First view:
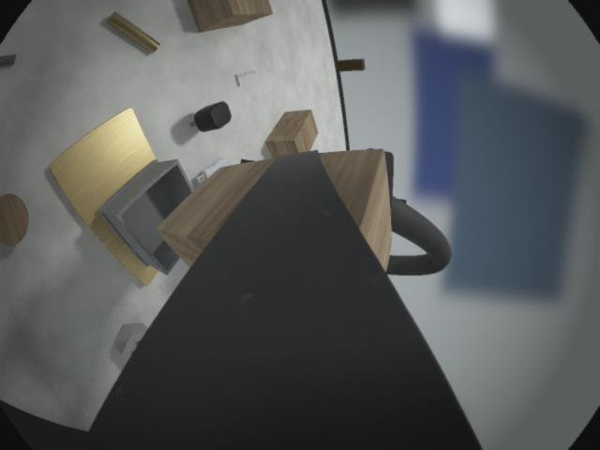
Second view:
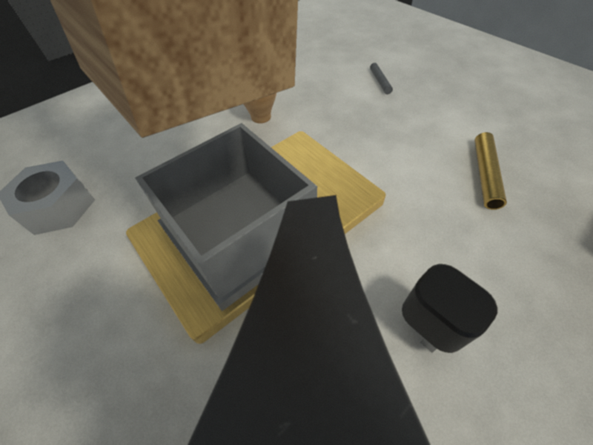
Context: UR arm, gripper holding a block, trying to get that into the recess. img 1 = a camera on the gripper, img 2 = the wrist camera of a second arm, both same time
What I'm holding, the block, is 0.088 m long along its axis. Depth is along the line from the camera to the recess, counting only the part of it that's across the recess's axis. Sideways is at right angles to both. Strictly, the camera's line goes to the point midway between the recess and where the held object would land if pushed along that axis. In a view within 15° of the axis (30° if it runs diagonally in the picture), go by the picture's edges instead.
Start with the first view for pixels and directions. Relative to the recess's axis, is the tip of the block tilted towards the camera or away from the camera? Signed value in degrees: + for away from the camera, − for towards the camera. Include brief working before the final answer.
Tip at (213, 230)
50 mm back along its center line: (287, 239)
If it were straight, that would be at (293, 246)
The difference has a component of 6.5 px towards the camera
At about 1.0 px/mm, that's 6.5 / 1.0 = 6.5 mm
Its tail end leans asin(6.5 / 50) = 7° that way, so its tip points away from the camera
Answer: 7
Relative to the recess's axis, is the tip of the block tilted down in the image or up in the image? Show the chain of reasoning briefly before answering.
Tip at (213, 230)
50 mm back along its center line: (287, 239)
If it were straight, that would be at (293, 246)
The difference has a component of 5.4 px up in the image
At about 2.35 px/mm, that's 5.4 / 2.35 = 2.3 mm
Its tail end leans asin(2.3 / 50) = 3° that way, so its tip points down in the image
Answer: Down
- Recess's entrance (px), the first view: (169, 218)
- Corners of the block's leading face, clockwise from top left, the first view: (156, 229), (219, 168), (255, 230), (212, 290)
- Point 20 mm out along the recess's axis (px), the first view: (185, 221)
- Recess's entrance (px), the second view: (223, 181)
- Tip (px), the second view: (186, 78)
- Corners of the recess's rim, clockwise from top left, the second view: (142, 177), (240, 126), (308, 185), (201, 255)
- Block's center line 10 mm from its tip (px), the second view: (180, 45)
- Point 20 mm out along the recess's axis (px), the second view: (212, 147)
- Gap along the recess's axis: 48.6 mm
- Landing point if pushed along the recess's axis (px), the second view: (220, 180)
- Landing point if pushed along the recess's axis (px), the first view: (169, 220)
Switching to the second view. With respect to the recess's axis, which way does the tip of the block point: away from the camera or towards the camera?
Towards
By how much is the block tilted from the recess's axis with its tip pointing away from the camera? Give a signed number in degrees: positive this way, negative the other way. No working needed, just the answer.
-5
